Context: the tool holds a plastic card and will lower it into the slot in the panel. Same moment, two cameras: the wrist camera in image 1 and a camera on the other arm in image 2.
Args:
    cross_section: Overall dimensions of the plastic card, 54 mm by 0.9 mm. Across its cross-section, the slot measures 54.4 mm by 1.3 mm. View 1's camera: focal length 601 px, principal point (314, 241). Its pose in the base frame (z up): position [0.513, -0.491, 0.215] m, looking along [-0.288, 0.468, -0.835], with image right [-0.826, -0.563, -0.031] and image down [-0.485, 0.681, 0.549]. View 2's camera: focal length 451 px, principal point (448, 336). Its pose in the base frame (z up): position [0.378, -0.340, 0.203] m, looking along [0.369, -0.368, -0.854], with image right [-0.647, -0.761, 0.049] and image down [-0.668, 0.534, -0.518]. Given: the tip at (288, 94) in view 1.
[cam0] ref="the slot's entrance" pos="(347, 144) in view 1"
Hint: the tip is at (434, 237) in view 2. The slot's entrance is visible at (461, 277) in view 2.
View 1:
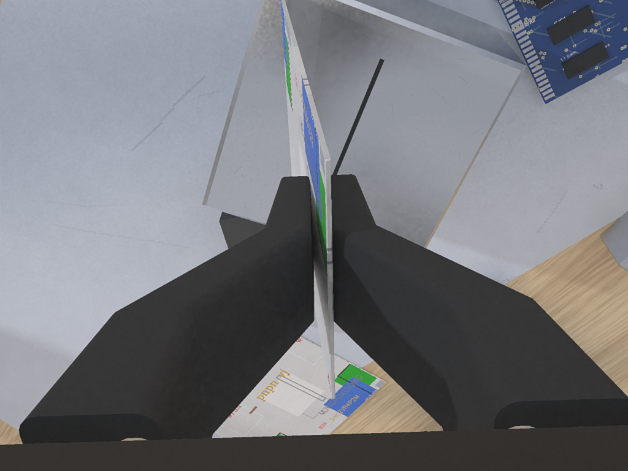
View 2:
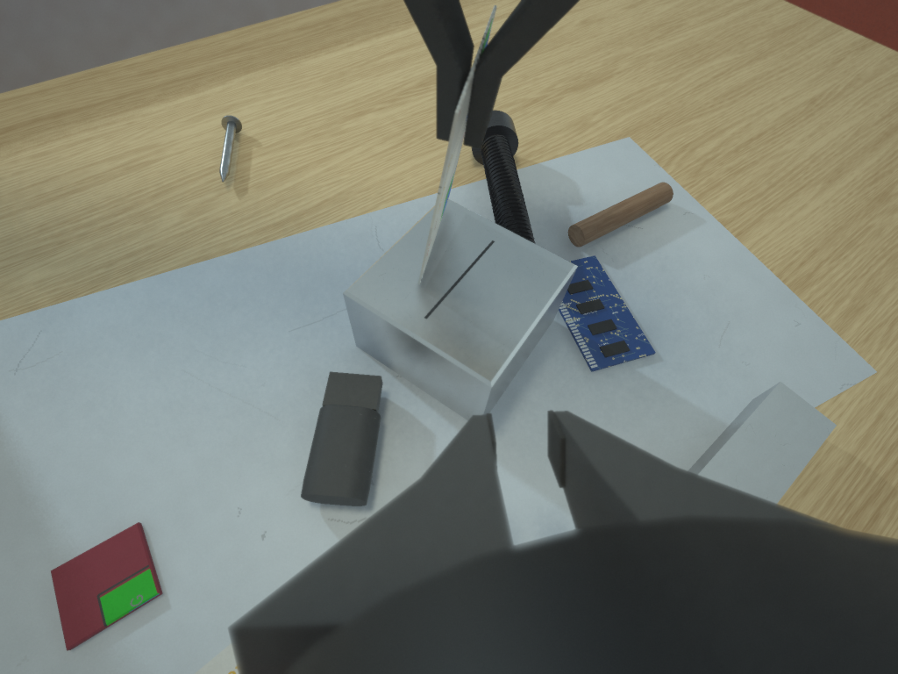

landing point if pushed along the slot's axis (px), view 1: (288, 91)
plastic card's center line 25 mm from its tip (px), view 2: (443, 199)
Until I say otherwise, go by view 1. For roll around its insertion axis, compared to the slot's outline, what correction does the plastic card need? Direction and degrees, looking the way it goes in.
Clockwise 21°
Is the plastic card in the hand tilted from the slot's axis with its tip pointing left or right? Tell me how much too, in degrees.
9° left
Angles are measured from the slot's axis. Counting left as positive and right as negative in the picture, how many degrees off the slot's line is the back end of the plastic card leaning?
-9°
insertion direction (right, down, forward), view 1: [0.03, -0.55, 0.84]
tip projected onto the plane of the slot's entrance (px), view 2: (434, 242)
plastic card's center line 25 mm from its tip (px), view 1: (296, 135)
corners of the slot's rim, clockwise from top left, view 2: (491, 241), (493, 242), (427, 317), (425, 316)
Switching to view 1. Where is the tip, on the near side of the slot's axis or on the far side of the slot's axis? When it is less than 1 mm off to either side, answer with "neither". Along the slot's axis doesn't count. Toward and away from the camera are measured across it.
near side
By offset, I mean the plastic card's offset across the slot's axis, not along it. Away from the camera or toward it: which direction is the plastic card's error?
Toward the camera.
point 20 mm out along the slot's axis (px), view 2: (465, 246)
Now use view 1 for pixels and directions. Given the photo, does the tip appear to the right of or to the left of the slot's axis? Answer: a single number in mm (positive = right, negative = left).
-18.2
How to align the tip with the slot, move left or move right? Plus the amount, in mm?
18.2 mm right
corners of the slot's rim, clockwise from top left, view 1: (378, 61), (383, 63), (320, 214), (316, 213)
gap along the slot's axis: 3.2 mm
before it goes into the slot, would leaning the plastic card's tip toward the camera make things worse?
yes
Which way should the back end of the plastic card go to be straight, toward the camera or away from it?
Toward the camera, by 3°.
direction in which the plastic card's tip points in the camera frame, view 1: [-0.12, -0.60, 0.79]
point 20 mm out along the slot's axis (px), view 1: (348, 174)
